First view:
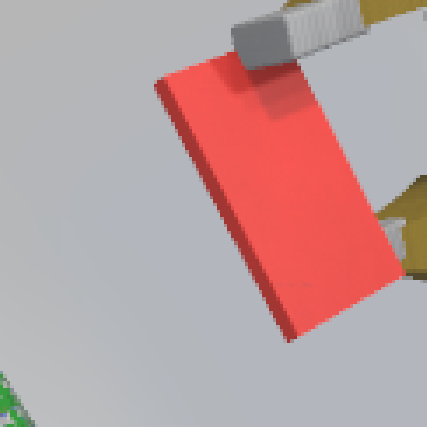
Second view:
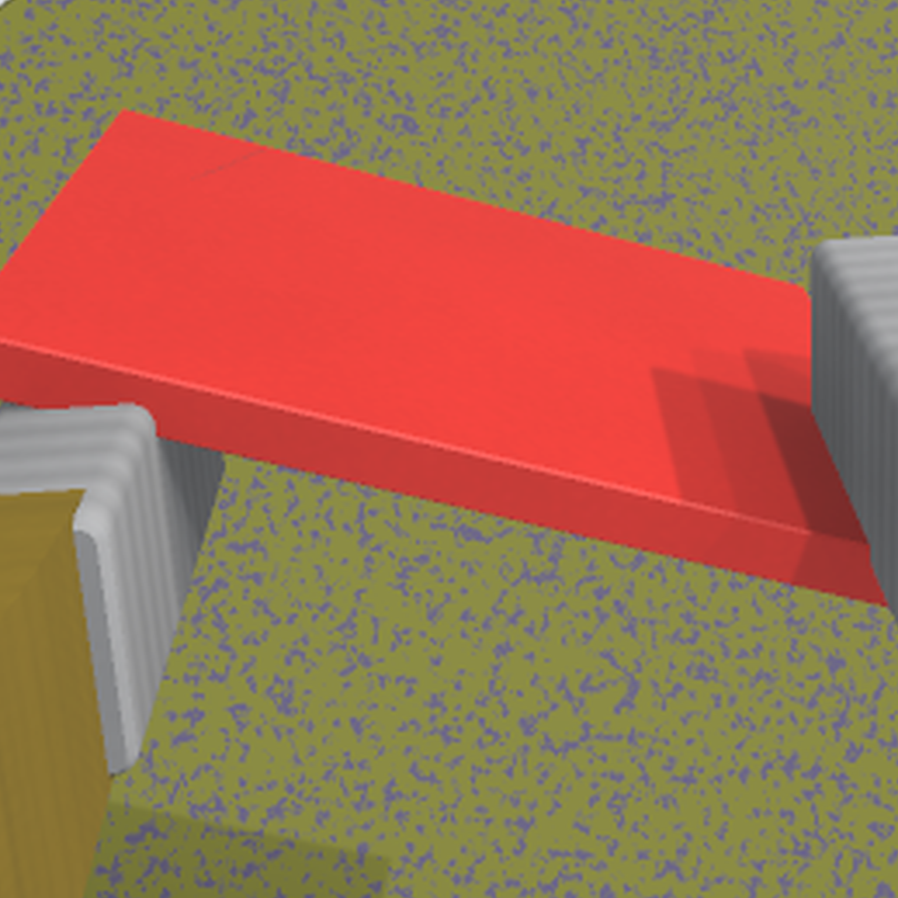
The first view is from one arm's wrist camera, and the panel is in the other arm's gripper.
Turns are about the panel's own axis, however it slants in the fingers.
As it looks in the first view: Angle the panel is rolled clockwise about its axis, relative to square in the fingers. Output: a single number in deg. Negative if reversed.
-19

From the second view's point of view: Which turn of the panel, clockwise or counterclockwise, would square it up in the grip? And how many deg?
Counterclockwise, 19°

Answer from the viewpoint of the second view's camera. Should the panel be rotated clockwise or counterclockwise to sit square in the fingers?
Counterclockwise
